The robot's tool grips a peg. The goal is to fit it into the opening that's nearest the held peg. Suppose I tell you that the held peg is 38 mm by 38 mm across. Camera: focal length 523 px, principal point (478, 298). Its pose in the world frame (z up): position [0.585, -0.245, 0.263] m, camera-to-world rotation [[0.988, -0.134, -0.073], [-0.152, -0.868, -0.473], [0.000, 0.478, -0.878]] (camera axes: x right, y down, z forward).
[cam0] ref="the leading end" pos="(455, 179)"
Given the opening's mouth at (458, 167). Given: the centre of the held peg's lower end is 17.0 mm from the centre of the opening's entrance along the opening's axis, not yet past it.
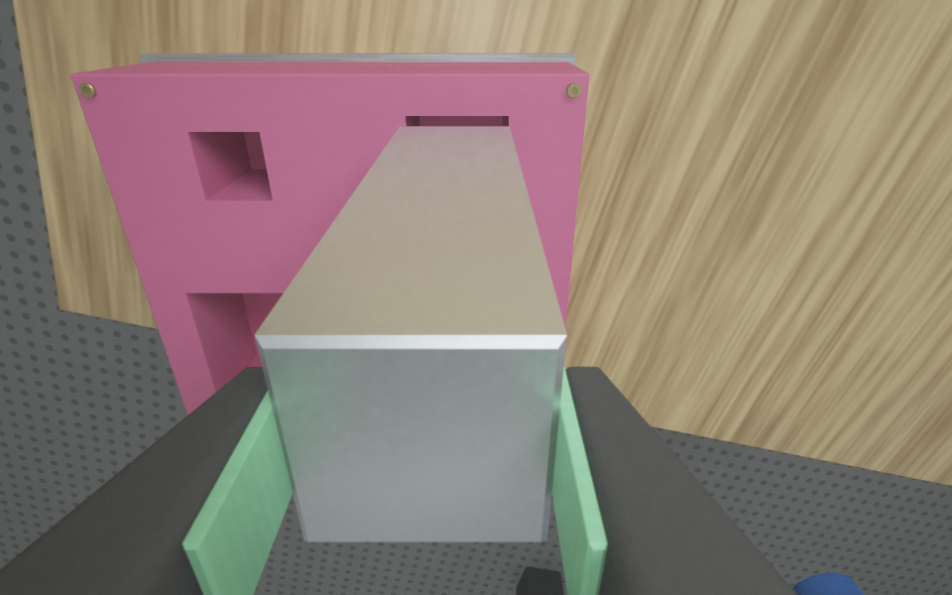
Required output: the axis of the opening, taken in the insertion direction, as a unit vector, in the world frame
[0.00, 0.00, -1.00]
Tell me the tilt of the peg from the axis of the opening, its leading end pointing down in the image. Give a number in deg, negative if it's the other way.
0.0
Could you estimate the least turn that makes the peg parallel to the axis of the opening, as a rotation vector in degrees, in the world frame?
[0, 0, 0]
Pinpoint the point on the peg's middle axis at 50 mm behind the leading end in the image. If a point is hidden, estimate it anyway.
(449, 229)
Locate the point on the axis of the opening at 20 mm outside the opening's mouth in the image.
(456, 181)
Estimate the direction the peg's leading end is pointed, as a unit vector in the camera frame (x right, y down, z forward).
[0.00, -0.48, 0.88]
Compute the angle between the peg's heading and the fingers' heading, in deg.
0.0°
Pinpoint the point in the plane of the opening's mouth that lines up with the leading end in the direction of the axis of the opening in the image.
(457, 167)
